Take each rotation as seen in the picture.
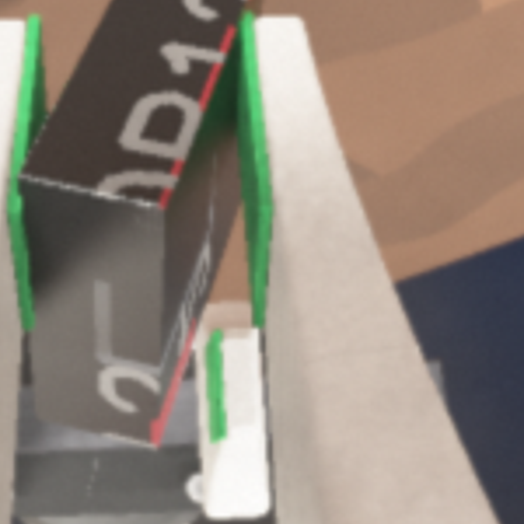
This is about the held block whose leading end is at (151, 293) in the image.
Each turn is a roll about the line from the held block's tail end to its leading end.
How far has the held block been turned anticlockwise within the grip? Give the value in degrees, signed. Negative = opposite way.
-16

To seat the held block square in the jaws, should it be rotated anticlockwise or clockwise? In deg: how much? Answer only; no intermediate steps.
16° anticlockwise
